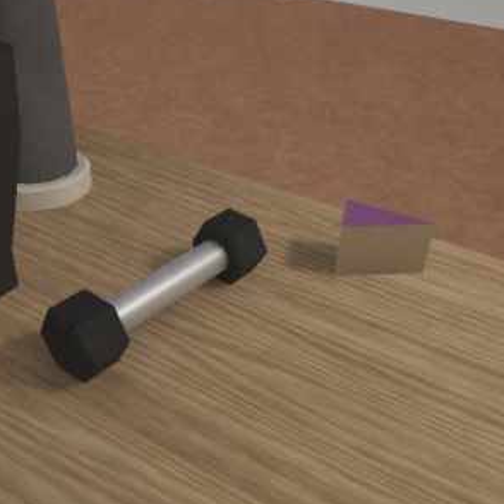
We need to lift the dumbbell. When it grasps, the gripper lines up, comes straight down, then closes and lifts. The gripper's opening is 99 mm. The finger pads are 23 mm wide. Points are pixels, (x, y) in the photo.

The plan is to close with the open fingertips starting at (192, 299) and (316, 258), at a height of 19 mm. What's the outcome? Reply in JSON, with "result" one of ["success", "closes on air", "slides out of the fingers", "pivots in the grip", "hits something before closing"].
{"result": "hits something before closing"}
